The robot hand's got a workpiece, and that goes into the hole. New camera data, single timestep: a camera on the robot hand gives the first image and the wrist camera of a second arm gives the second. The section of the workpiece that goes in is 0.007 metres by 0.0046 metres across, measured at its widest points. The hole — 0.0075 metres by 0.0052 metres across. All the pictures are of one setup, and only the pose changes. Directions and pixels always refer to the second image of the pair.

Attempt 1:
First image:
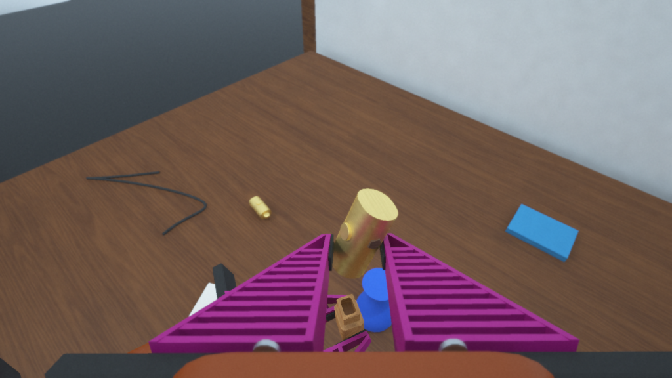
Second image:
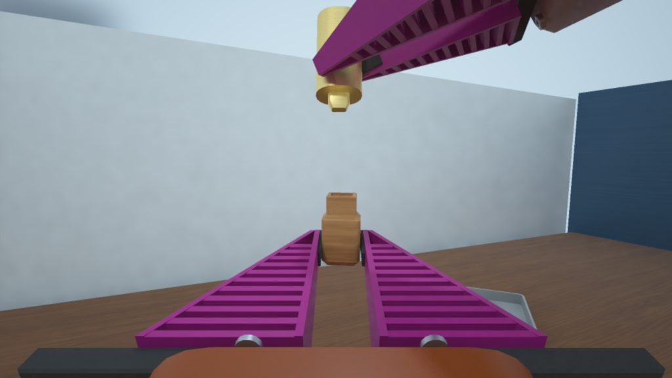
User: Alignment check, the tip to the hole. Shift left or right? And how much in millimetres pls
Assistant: right, 1.3 mm
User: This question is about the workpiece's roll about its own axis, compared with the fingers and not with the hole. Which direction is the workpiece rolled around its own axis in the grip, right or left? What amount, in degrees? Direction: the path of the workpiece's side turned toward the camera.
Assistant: right, 24°
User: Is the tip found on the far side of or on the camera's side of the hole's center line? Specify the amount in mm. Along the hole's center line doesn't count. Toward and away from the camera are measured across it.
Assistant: camera's side, 0.6 mm
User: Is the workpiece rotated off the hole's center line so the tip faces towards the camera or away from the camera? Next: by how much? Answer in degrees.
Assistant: towards, 24°
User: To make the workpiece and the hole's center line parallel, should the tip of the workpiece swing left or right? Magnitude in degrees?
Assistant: left, 1°
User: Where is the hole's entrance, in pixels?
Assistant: (341, 194)
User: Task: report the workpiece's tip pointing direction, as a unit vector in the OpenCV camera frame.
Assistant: [0.00, 0.97, -0.25]

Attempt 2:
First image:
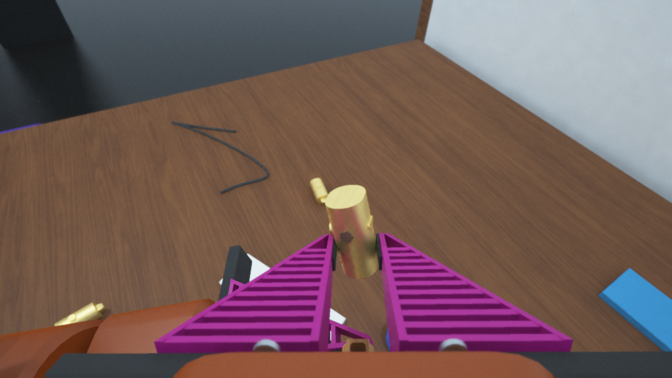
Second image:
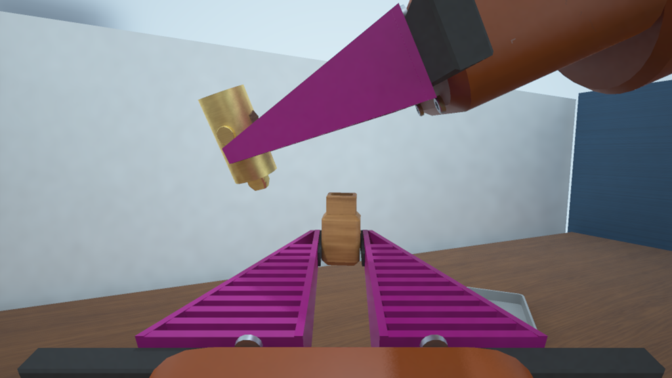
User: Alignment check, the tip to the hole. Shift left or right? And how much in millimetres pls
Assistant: right, 27.3 mm
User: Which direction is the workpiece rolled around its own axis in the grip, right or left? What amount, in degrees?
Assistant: left, 13°
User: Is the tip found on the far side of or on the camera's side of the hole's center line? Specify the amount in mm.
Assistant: far side, 7.4 mm
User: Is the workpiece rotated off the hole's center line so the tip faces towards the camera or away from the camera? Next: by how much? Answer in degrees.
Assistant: away, 8°
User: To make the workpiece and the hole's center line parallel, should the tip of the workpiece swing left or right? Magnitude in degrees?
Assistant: left, 20°
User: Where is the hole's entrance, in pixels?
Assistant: (341, 194)
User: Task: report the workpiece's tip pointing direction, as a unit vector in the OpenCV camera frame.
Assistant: [0.31, 0.90, 0.32]
